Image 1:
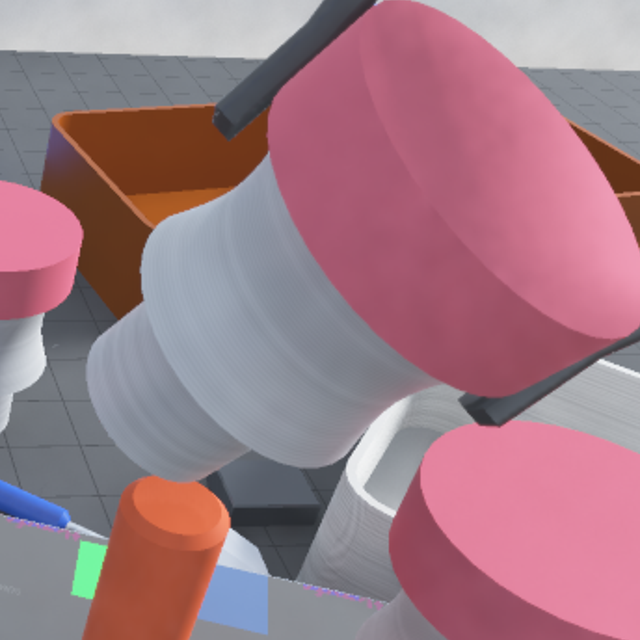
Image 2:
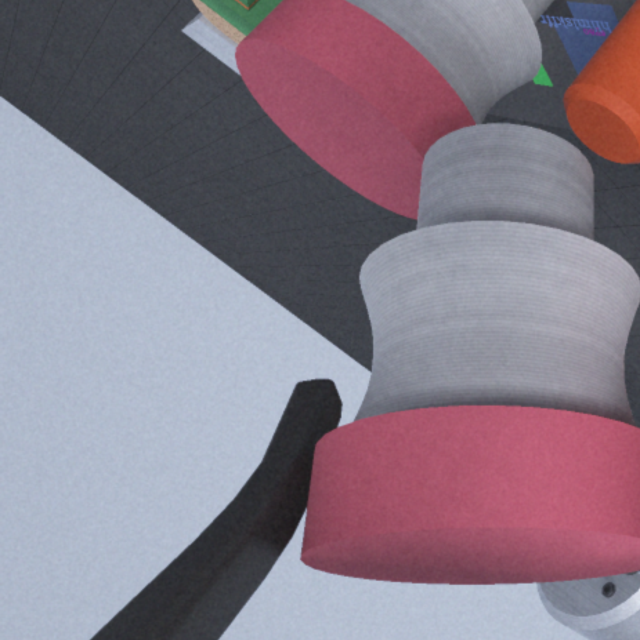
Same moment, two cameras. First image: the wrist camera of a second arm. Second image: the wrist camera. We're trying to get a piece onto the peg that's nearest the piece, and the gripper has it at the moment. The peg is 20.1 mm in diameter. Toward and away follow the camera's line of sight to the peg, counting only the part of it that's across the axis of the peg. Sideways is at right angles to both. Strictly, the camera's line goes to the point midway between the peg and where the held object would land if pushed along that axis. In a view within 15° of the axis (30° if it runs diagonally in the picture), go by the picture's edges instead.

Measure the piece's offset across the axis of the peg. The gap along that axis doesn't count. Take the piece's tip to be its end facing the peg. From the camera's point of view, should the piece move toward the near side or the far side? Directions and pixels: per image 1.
Toward the near side.
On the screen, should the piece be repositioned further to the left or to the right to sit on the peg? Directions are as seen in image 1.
It should be repositioned further to the right.
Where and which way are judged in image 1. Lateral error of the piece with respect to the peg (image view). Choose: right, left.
Left
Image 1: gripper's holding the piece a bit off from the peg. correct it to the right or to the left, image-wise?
to the right
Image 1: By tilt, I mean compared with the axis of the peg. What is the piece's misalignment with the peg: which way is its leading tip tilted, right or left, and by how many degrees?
Left, 30.5 degrees
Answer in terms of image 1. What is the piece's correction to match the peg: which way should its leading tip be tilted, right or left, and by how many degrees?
Right, 30.5 degrees
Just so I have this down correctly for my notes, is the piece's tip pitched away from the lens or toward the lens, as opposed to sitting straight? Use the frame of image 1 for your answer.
Away
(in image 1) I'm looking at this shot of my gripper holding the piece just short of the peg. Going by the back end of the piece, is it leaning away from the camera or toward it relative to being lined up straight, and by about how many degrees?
Toward the camera, 9.0°
